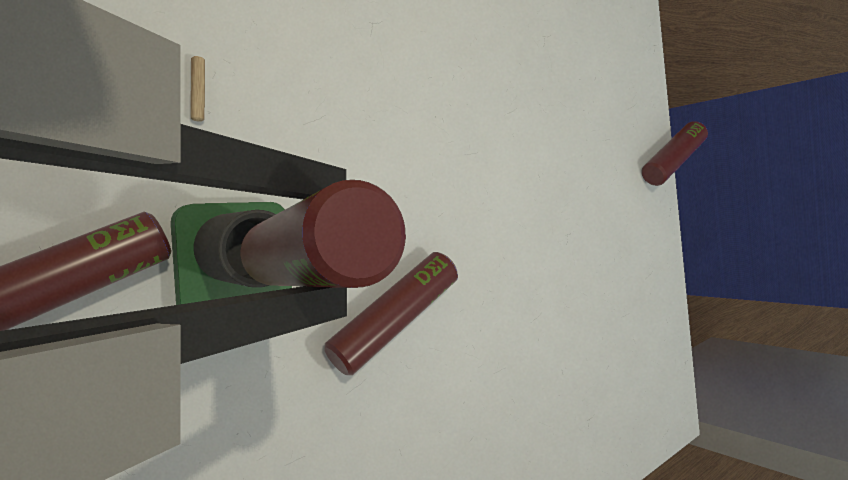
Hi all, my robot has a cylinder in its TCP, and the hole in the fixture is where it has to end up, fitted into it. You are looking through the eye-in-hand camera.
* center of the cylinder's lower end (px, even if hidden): (273, 253)
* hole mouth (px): (259, 248)
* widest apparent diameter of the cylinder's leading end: 55 px
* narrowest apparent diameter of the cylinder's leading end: 53 px
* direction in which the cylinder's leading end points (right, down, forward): [-0.47, 0.08, 0.88]
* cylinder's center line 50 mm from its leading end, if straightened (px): (336, 256)
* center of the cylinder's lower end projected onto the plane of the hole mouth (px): (244, 251)
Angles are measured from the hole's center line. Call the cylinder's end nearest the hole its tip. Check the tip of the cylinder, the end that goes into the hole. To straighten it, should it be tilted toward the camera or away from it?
Toward the camera
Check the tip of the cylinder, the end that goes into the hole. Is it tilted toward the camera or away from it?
Away from it
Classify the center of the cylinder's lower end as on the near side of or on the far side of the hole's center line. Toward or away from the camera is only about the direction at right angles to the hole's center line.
near side
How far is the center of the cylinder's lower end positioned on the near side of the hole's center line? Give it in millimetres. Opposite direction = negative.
6
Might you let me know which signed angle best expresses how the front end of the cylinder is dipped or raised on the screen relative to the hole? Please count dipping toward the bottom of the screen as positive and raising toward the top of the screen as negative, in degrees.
+3°
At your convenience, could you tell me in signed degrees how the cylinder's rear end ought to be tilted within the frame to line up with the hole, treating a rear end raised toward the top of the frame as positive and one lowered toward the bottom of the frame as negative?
-3°
